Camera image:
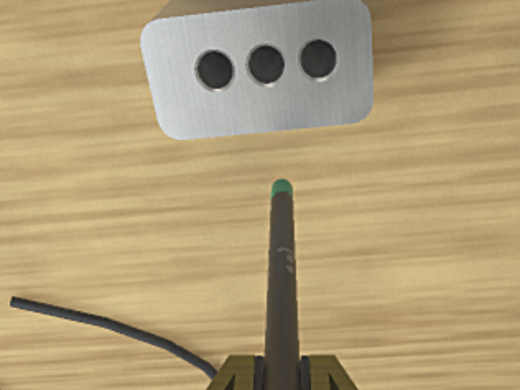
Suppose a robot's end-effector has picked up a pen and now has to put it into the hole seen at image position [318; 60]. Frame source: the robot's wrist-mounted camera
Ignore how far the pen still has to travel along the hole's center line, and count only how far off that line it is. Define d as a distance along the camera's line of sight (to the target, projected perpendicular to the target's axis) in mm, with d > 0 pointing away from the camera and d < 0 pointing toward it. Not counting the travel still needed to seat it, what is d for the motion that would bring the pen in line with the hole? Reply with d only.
-39.4
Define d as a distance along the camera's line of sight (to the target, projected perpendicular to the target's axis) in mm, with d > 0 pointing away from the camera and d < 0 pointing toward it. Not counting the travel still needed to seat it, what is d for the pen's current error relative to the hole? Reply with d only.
39.4
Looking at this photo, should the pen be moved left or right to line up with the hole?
It should be moved right.
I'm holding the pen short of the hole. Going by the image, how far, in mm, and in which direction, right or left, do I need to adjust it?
6.6 mm, right
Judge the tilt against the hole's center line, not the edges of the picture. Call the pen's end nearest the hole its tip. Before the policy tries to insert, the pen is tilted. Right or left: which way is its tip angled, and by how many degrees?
Left, 3 degrees
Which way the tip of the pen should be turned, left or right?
It should be turned to the right.
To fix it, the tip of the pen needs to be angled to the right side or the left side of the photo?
It needs to be angled to the right side.
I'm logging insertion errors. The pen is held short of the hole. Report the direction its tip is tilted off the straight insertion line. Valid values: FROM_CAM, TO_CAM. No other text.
FROM_CAM
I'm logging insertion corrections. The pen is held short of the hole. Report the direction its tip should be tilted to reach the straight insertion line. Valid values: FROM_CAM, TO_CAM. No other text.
TO_CAM
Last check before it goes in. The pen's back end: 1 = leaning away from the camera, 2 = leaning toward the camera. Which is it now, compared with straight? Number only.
2
